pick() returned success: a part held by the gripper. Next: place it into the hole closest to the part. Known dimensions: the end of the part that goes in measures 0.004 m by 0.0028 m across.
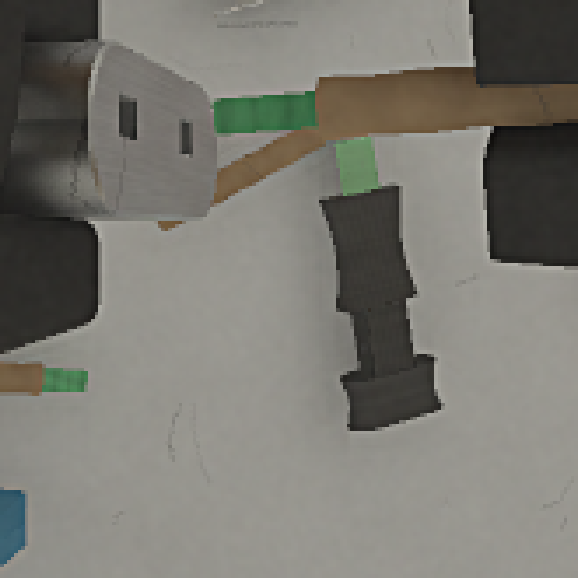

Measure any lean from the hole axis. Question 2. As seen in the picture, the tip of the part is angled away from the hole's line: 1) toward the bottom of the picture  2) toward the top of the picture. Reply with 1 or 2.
1
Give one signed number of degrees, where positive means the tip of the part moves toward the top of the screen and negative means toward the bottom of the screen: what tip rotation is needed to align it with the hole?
4
